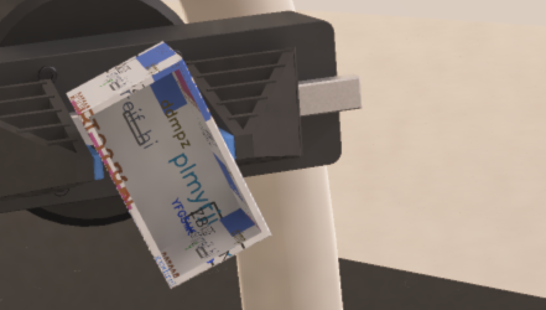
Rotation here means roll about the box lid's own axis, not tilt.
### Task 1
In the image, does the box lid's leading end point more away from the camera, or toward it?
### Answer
Toward
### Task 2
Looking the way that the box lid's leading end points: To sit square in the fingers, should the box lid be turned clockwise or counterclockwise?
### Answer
Counterclockwise
